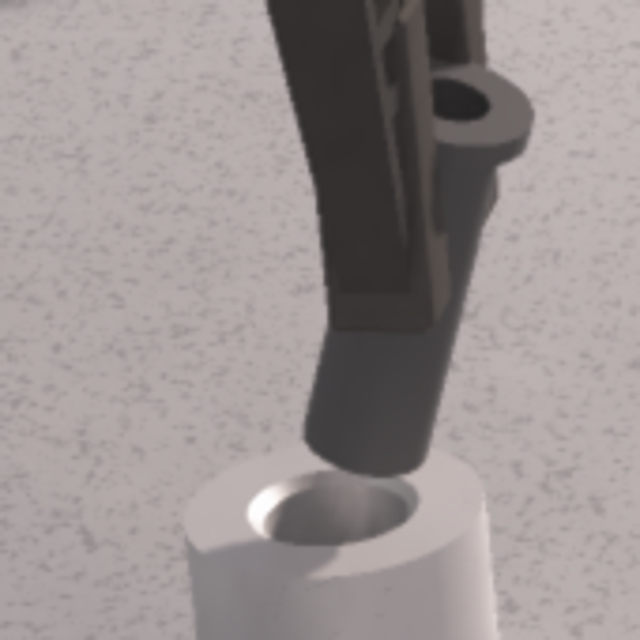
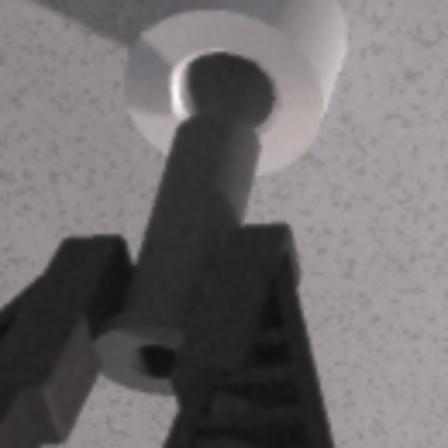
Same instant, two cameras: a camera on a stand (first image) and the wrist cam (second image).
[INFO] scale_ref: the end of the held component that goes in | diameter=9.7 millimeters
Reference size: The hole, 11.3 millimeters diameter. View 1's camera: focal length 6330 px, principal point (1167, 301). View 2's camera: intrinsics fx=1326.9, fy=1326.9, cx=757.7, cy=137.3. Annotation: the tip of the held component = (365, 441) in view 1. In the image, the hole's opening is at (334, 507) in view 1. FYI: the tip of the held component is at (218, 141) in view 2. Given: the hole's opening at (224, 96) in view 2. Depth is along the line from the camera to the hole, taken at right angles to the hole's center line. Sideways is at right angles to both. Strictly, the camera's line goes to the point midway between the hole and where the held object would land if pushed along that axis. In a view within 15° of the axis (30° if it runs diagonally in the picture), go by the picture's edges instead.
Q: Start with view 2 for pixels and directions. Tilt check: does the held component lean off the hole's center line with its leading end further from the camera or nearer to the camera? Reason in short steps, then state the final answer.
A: Leading end at (218, 141)
30 mm back along its center line: (160, 355)
If it were straight, that would be at (146, 293)
The difference has a component of 64.7 px further from the camera
At about 7.8 px/mm, that's 64.7 / 7.8 = 8.3 mm
Its back end leans asin(8.3 / 30) = 16° that way, so its leading end points nearer to the camera
So: nearer
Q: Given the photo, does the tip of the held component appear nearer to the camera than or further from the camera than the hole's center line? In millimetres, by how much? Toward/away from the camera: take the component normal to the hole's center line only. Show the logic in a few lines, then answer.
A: View 2: leading end at (218, 141), hole at (224, 96)
View 1: leading end at (365, 441), hole at (334, 507)
Let g be the gap along the axis, d the offset away from view 2's camera, and s the offset to the right in view 2
s ≈ 1.5 mm
In view 2 it looks 5.2 mm out along the axis: 0.52 g + 0.85 d - 0.01 s = 5.2
In view 1 it looks 4.7 mm out along the axis: 0.89 g - 0.34 d + 0.3 s = 4.7
Solving: g = 5.8 mm, d = 2.6 mm
So: 2.6 mm further
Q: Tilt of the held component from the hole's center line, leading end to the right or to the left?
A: left
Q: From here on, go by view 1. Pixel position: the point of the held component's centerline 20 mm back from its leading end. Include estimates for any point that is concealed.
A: (418, 221)
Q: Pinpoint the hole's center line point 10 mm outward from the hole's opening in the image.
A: (322, 390)
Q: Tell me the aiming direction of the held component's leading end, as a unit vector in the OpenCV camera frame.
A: [-0.26, 0.84, 0.48]
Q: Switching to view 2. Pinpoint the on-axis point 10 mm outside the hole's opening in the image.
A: (204, 138)
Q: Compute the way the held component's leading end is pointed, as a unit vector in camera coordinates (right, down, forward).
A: [-0.07, -0.74, 0.67]
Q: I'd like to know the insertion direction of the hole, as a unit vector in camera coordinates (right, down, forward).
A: [-0.11, -0.50, 0.86]
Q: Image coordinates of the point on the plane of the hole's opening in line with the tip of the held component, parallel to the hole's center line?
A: (229, 118)
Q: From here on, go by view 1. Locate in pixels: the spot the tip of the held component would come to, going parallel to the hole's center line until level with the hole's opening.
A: (371, 508)
